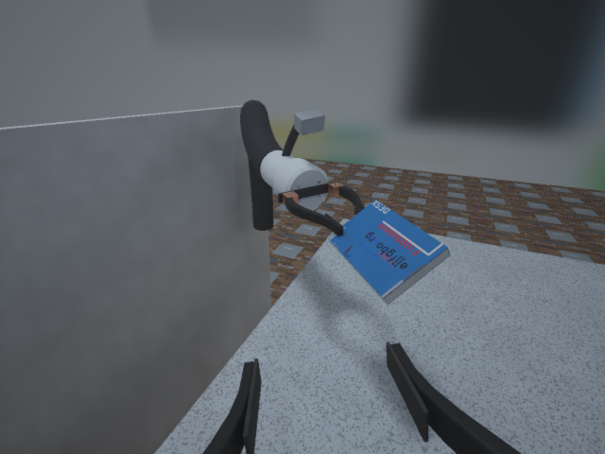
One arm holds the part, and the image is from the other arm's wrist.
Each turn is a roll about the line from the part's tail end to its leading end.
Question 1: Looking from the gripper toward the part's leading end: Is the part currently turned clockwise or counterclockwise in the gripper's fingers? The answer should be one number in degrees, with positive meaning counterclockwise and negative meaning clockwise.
-31
